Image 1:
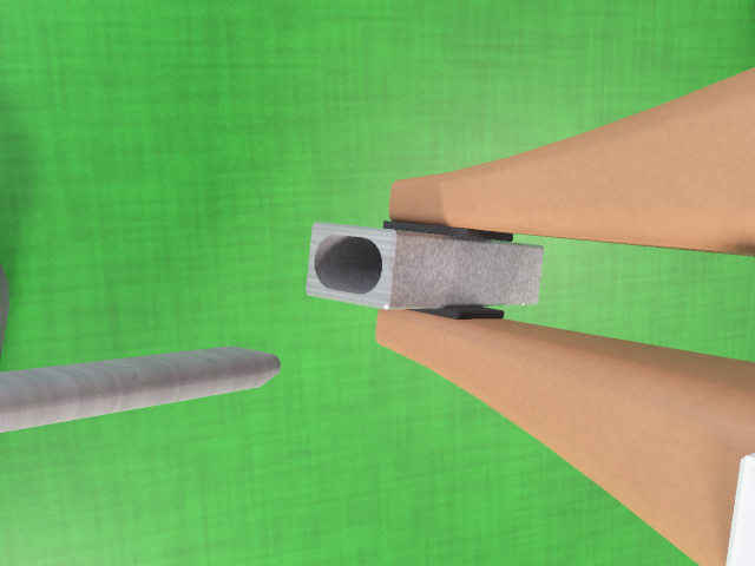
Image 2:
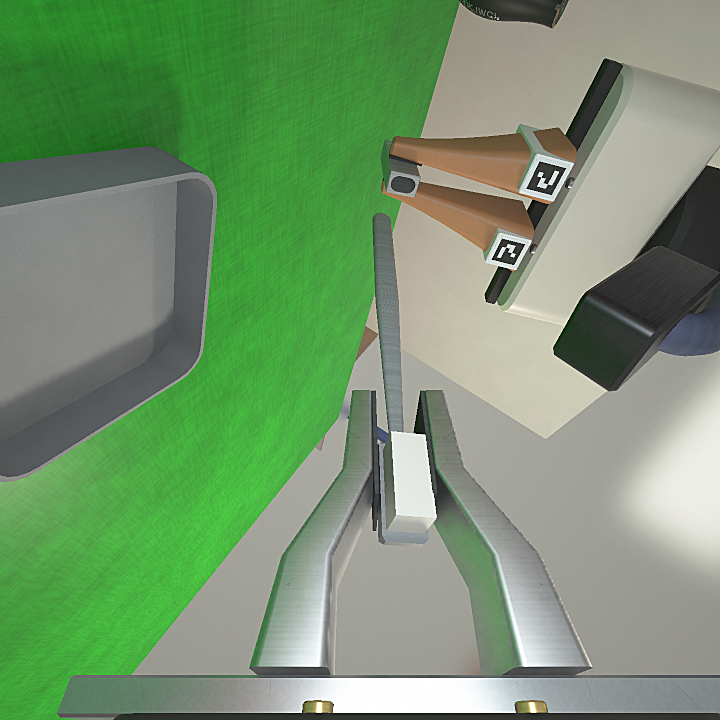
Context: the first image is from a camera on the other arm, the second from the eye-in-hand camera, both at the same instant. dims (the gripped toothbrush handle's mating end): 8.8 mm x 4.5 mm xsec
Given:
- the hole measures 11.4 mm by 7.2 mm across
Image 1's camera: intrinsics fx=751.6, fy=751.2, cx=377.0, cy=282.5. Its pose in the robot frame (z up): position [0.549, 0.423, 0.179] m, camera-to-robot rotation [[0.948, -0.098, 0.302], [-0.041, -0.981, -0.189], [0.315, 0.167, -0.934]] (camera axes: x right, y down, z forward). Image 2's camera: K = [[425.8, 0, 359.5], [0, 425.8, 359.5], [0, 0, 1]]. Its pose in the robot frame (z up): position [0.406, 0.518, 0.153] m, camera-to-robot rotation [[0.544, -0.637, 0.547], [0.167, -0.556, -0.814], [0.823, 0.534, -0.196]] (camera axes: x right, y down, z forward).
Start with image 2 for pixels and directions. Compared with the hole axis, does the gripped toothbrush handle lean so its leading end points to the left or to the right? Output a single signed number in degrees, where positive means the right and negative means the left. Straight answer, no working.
2

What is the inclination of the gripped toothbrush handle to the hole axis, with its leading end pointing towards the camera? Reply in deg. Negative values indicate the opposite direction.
1

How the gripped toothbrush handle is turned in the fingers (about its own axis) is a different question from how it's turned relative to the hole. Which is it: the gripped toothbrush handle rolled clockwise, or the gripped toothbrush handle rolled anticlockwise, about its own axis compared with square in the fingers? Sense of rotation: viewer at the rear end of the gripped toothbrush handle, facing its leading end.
Clockwise

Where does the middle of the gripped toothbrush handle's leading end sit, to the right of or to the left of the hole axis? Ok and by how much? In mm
12.3 mm left

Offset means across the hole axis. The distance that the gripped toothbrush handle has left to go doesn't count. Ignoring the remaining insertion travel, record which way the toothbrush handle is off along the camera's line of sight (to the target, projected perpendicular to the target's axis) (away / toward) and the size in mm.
Away, 9.6 mm
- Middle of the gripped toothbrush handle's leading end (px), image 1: (266, 362)
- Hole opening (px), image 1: (347, 263)
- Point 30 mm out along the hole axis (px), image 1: (145, 255)
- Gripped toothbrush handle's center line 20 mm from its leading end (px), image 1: (129, 382)
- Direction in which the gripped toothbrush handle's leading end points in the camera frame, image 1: [0.64, -0.03, 0.77]
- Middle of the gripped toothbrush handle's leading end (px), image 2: (381, 215)
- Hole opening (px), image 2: (403, 184)
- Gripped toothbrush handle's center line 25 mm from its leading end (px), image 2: (383, 244)
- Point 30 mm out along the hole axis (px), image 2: (410, 215)
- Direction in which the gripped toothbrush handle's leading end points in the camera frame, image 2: [0.00, -0.73, 0.68]
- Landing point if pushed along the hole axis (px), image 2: (380, 210)
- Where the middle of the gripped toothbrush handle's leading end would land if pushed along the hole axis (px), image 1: (296, 359)

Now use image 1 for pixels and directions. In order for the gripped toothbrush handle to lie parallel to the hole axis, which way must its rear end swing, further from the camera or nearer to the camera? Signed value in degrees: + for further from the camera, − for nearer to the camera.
-1
